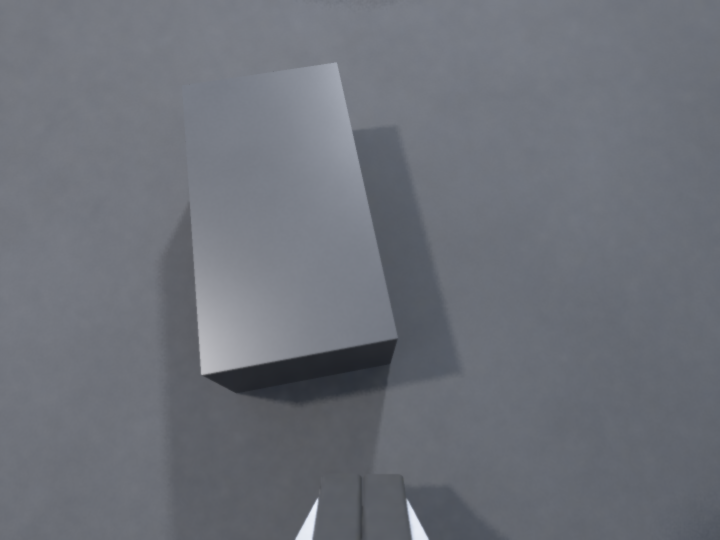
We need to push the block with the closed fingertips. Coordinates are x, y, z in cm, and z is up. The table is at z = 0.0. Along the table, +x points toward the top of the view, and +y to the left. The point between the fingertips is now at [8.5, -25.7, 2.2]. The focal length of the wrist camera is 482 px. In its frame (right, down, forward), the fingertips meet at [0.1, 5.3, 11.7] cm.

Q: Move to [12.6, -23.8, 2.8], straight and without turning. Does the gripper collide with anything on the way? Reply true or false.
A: true

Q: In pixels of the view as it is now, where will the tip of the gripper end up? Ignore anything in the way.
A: [290, 319]
